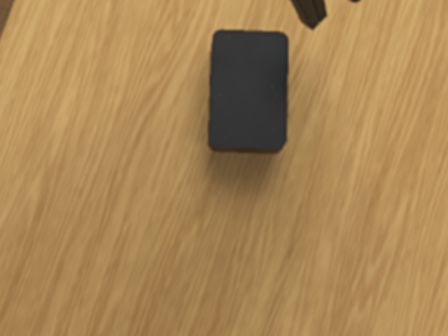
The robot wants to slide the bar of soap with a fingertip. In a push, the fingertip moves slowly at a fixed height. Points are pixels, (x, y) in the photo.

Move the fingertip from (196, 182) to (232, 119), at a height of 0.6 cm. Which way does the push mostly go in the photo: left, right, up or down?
up

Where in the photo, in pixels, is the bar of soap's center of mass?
(247, 91)

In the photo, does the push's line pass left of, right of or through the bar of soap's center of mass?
Through it

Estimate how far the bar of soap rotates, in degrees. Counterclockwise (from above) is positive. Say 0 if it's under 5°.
0
